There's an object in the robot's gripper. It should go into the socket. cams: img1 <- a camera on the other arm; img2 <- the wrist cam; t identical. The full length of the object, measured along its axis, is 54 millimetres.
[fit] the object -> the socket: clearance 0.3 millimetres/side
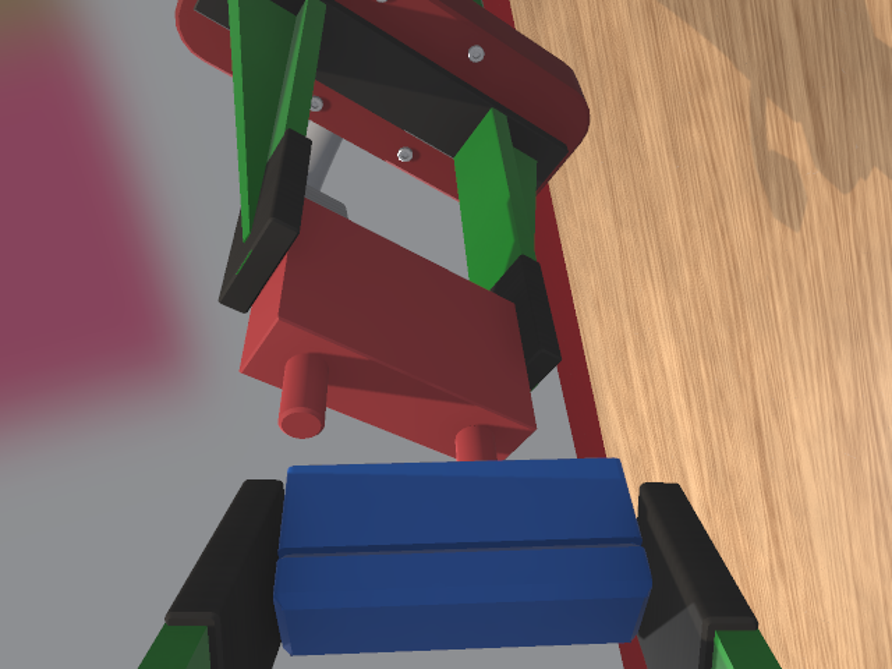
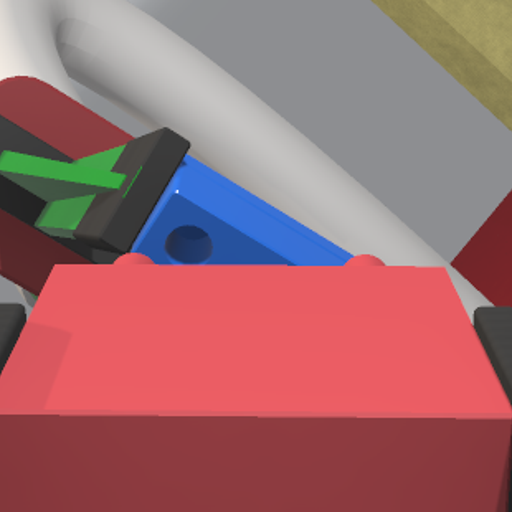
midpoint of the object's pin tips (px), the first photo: (395, 461)
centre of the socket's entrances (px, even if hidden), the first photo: (454, 491)
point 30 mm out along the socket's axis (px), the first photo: (445, 364)
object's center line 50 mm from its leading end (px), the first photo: (393, 287)
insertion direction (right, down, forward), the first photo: [0.06, 0.65, -0.75]
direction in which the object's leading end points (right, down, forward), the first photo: [0.06, 0.65, -0.75]
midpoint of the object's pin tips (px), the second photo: (249, 274)
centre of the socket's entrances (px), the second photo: (278, 301)
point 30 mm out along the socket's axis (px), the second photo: (284, 390)
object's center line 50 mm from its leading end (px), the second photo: (248, 454)
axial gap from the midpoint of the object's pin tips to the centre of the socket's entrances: 0.011 m
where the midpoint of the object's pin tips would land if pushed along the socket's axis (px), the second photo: (249, 248)
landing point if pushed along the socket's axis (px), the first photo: (395, 513)
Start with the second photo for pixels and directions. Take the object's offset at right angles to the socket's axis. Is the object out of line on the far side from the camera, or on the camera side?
On the camera side, 10 mm.
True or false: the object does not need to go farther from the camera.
False
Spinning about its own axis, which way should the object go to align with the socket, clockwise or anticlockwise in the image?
It should go clockwise.
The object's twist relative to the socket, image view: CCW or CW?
CCW
